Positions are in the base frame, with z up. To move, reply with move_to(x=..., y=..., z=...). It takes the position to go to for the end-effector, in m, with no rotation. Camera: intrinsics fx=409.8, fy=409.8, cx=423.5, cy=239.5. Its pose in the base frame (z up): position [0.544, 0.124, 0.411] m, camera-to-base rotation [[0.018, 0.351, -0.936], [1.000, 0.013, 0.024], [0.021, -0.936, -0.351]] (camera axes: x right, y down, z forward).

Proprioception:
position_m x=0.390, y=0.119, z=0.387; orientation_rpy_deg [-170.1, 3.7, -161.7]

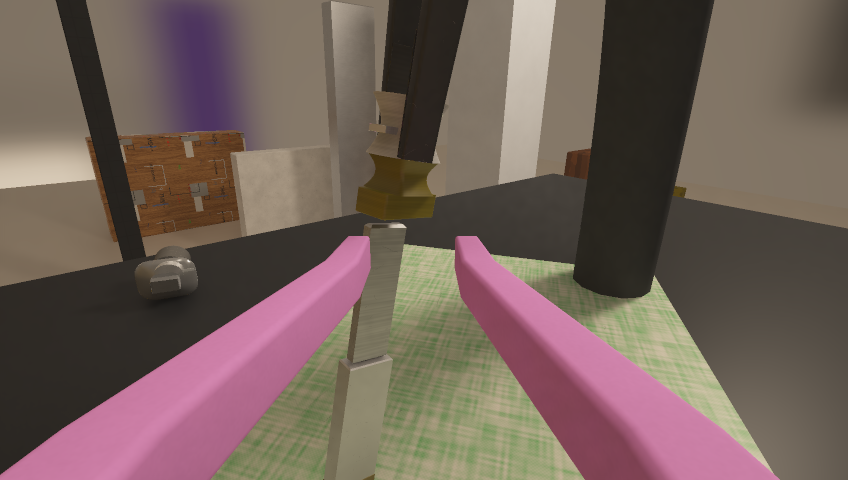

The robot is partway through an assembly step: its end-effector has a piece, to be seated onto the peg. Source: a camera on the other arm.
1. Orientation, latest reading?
[-170.1, 3.7, -161.7]

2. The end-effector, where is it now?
x=0.390, y=0.119, z=0.387

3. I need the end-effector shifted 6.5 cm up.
move_to(x=0.390, y=0.119, z=0.452)
